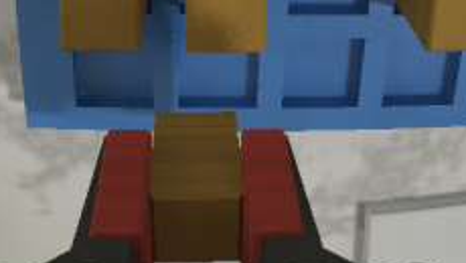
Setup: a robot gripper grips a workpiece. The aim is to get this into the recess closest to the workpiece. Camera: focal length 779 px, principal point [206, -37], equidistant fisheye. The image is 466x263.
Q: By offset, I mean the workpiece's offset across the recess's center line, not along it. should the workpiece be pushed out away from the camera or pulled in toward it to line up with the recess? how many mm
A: pulled in toward the camera, 0.9 mm

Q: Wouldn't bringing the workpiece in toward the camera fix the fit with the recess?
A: Yes

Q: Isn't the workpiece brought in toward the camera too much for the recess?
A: No

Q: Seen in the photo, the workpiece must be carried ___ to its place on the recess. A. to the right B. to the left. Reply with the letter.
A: A

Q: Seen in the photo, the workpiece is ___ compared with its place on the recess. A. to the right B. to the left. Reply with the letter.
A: B
